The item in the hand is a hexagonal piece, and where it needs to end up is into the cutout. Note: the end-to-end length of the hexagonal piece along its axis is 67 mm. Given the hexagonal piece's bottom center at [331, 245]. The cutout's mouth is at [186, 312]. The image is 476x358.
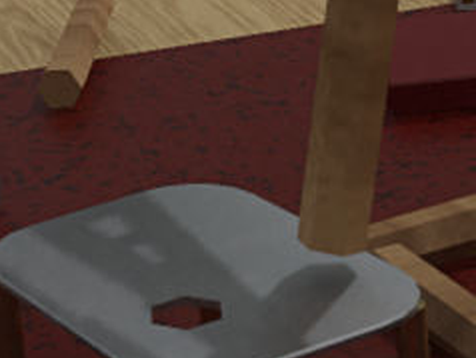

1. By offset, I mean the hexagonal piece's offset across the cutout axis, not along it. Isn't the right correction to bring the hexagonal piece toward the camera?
Yes
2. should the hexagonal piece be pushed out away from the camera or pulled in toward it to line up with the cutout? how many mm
pulled in toward the camera, 13.2 mm
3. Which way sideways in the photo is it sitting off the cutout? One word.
right
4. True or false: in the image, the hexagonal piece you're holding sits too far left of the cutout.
False
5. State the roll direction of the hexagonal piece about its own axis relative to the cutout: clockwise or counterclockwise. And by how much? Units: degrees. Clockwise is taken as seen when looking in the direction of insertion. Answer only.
16 deg counterclockwise
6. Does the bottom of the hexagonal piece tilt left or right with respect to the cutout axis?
left
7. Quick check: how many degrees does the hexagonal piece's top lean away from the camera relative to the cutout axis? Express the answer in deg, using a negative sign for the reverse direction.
5
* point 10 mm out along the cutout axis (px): [180, 254]
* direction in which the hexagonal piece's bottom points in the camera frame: [-0.08, 0.98, 0.19]
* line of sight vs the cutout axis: 65 deg
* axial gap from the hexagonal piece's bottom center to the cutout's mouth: 4.1 mm
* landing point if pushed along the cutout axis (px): [333, 268]
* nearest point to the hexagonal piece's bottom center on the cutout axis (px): [183, 289]
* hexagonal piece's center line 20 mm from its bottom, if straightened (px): [321, 130]
